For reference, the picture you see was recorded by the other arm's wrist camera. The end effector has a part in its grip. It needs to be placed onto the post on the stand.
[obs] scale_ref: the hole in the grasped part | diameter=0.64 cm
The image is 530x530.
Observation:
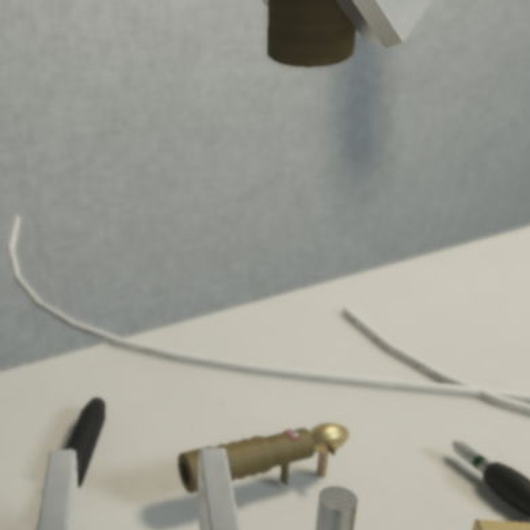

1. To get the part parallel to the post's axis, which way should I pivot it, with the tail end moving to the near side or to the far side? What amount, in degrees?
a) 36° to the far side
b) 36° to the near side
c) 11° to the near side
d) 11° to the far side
d
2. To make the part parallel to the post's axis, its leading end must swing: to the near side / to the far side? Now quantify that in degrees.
near side, 11°
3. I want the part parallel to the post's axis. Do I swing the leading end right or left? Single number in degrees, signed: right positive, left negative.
0
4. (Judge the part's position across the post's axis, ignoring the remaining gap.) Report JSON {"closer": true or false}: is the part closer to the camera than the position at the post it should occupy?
{"closer": false}
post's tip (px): [338, 498]
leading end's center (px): [309, 53]
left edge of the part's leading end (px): [266, 53]
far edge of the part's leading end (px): [312, 40]
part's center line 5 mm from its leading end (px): [312, 13]
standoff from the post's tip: 68.0 mm
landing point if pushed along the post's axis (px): [278, 473]
